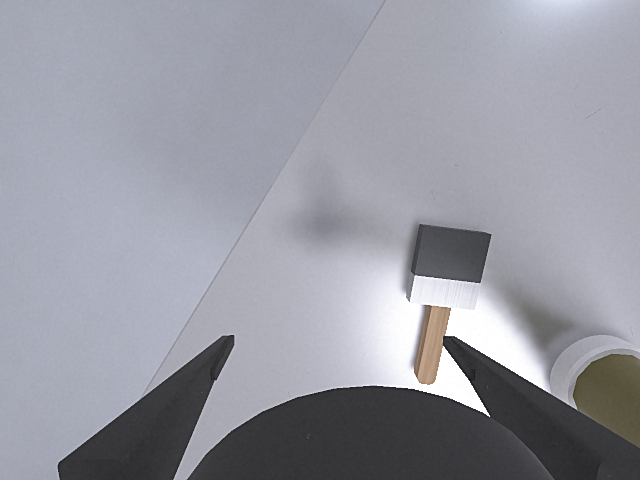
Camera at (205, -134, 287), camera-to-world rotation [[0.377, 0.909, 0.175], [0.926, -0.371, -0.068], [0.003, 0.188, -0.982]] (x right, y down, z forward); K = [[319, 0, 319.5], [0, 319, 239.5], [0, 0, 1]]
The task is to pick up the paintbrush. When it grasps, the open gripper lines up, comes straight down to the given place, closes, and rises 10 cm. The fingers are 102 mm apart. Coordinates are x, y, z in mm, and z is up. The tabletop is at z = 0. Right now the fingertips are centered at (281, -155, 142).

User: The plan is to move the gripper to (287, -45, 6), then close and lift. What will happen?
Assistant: It slips out as the fingers close.

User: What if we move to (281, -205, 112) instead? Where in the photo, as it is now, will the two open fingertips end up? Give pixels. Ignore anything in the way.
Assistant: (171, 344) and (342, 344)

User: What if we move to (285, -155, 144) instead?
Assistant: (237, 349) and (446, 349)

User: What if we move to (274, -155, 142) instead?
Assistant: (229, 328) and (438, 329)

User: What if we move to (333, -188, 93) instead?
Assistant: (241, 386) and (391, 386)

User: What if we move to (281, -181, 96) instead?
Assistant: (216, 317) and (376, 318)

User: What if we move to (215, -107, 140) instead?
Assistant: (269, 176) and (495, 177)

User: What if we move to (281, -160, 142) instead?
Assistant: (224, 343) and (432, 343)

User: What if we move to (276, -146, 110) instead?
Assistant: (258, 301) and (433, 302)
